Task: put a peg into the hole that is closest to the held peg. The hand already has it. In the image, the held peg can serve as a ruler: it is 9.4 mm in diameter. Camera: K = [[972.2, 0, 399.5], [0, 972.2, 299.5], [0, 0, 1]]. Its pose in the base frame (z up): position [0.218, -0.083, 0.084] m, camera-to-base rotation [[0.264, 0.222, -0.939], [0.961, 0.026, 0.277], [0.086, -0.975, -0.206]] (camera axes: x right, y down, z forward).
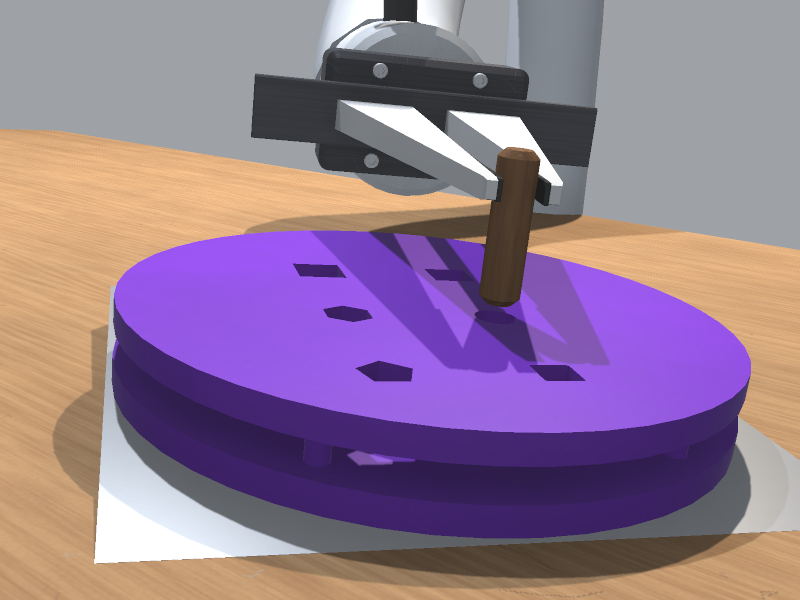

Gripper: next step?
It's lined up and straight, so push it straight in.

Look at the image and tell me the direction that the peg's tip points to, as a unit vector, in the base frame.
[-0.08, 0.00, -1.00]

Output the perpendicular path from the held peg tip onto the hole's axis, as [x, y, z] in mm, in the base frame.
[-0.1, -0.1, 0.0]

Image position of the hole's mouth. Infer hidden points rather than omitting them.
(495, 317)

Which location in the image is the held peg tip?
(498, 302)

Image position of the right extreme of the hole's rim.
(517, 320)

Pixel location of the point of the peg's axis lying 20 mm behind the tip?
(510, 217)

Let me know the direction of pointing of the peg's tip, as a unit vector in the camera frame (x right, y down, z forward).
[-0.11, 0.95, 0.28]

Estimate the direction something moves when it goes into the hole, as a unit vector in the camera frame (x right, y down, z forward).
[-0.11, 0.95, 0.28]

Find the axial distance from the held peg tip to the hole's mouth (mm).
3

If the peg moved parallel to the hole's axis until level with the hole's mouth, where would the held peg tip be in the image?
(496, 317)

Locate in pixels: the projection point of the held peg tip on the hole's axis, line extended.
(497, 302)

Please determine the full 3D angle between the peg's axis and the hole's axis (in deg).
0.1
